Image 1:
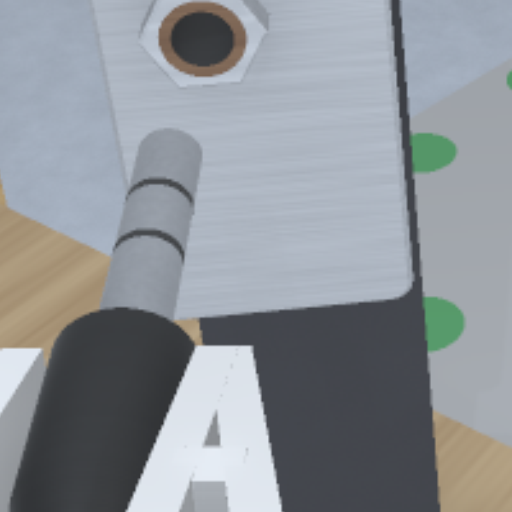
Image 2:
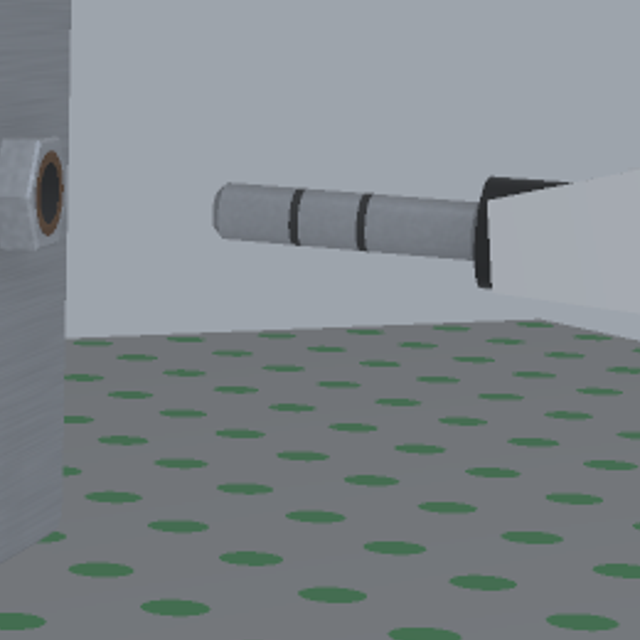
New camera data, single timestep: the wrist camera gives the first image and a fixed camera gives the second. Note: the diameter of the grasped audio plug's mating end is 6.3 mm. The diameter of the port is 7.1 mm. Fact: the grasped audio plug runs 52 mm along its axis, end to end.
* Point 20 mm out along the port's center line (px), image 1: [187, 136]
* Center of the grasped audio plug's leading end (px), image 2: [218, 210]
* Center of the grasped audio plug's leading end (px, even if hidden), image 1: [171, 148]
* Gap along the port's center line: 20.5 mm
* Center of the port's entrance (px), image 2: [49, 193]
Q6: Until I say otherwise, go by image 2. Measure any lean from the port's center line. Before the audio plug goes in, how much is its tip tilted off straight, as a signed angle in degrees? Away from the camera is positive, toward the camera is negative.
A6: +2°
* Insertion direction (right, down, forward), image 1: [-0.10, -0.47, 0.88]
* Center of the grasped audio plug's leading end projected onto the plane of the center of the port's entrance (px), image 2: [44, 202]
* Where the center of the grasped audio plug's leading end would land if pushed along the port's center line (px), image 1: [188, 47]
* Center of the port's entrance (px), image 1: [202, 39]
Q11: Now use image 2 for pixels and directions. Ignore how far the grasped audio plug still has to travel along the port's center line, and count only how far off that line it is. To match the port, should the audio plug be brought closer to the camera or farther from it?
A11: Farther
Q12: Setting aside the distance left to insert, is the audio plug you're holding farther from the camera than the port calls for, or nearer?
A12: Nearer
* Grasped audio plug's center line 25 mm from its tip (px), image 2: [440, 228]
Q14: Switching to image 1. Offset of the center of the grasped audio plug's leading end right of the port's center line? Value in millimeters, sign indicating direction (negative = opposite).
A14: -1.4
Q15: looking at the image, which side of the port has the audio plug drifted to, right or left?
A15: left
